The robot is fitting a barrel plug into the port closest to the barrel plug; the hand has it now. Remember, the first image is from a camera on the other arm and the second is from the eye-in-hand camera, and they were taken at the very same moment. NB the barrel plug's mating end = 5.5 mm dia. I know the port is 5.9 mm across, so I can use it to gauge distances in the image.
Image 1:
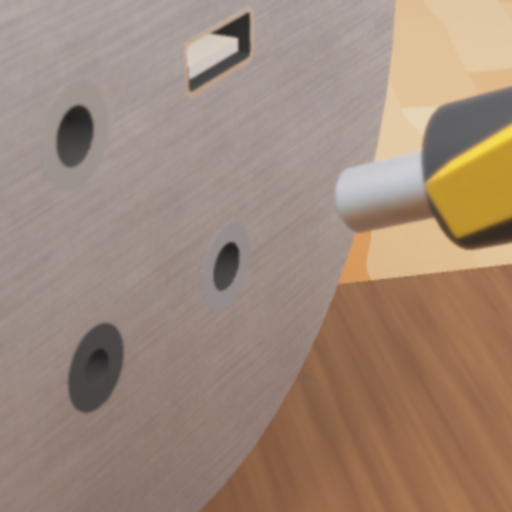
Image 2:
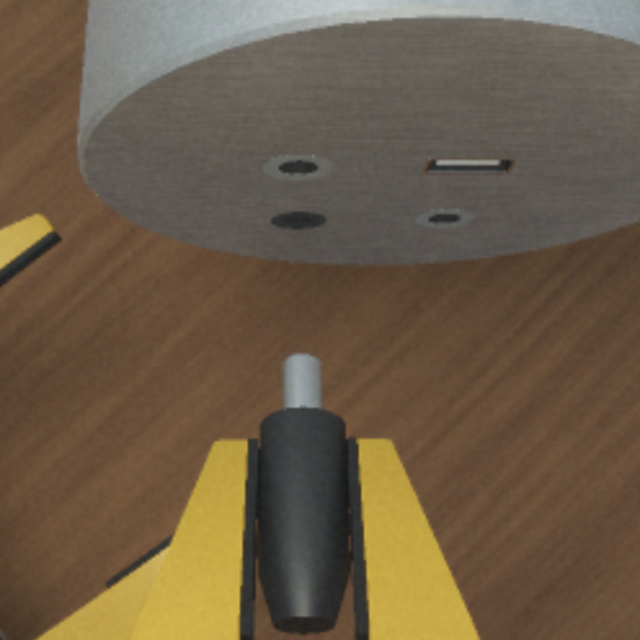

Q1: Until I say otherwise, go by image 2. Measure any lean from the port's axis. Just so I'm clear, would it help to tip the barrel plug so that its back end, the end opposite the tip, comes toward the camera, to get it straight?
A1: No
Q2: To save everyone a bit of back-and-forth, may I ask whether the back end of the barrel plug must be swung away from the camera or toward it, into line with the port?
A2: Away
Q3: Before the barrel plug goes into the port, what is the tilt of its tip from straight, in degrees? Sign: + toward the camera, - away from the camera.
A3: -24°
